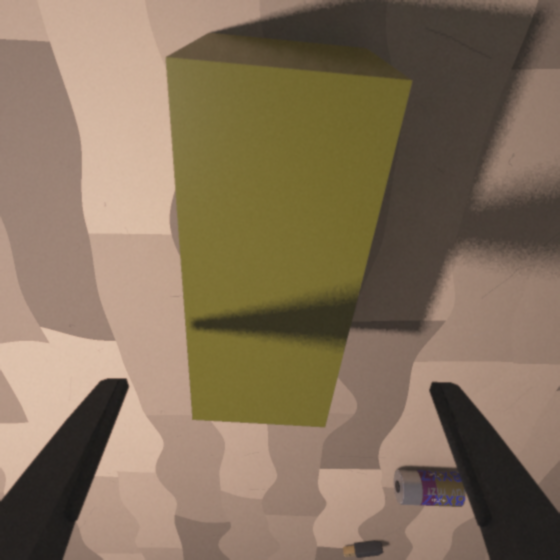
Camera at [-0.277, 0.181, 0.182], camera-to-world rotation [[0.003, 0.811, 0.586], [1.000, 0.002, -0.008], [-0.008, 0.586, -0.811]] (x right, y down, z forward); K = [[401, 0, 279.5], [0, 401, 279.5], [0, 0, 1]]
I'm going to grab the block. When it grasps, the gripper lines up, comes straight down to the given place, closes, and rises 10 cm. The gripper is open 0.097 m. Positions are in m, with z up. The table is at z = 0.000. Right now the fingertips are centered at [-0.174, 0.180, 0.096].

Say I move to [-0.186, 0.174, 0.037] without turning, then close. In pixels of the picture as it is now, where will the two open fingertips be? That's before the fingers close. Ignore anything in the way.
[151, 253] and [379, 256]

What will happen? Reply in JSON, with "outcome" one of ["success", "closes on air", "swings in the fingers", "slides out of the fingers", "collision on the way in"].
{"outcome": "success"}

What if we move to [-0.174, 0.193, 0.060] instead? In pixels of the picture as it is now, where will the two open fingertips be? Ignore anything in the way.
[189, 308] and [434, 311]
